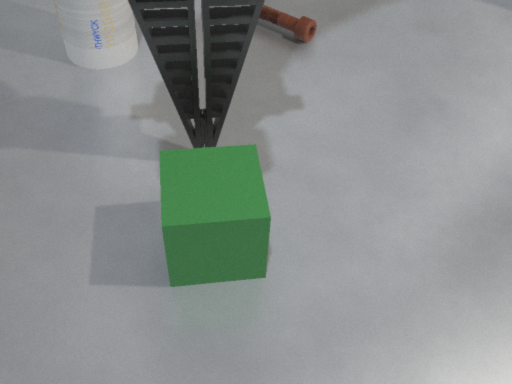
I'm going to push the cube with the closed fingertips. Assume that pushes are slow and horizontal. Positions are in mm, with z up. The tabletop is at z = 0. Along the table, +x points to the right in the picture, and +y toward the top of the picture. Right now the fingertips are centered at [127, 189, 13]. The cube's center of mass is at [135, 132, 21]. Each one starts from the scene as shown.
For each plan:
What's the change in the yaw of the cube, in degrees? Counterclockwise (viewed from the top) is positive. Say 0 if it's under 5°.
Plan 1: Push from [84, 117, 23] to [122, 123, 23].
6
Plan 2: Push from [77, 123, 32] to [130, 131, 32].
0
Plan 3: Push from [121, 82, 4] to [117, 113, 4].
-6
